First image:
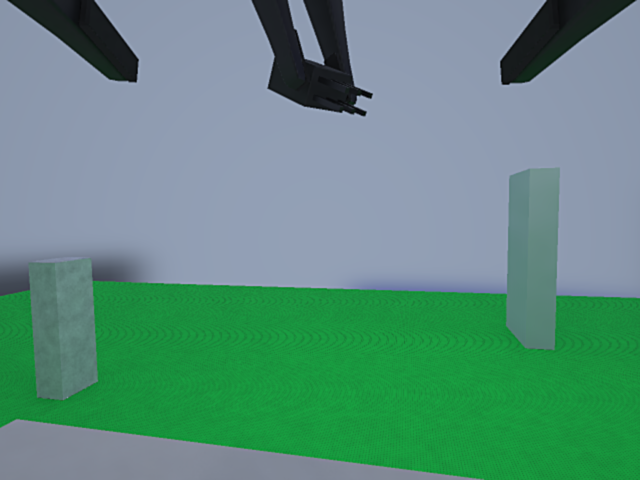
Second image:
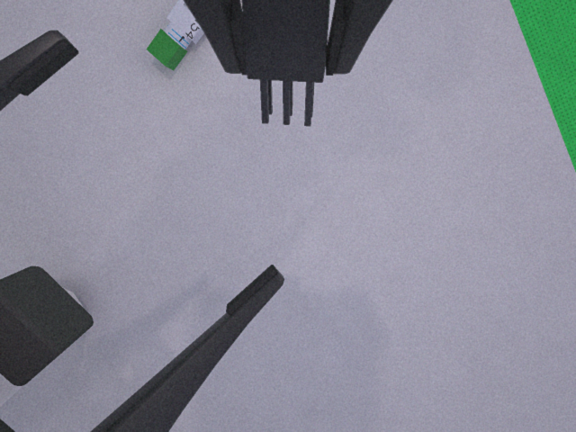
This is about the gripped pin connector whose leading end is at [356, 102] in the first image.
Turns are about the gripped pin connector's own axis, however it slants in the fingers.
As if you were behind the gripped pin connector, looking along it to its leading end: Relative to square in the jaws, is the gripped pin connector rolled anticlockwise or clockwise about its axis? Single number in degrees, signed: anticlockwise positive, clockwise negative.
-7
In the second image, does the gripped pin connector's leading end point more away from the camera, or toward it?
Away
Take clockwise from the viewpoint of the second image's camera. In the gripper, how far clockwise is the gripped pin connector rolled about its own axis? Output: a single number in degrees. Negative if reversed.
7
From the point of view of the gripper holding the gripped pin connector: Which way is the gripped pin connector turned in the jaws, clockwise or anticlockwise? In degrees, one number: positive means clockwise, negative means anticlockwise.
7
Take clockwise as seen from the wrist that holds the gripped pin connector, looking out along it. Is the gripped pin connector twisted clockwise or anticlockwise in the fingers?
Clockwise
